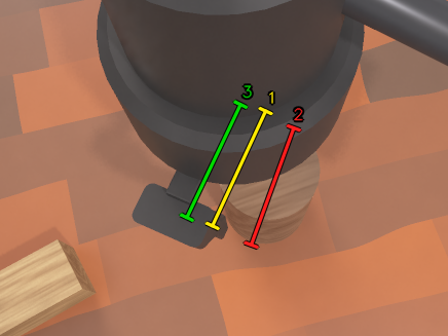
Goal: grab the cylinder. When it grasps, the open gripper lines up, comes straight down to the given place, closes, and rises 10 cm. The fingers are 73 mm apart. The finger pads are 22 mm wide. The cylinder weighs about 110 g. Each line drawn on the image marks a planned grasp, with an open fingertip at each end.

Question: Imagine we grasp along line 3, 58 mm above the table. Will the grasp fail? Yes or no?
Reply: Yes
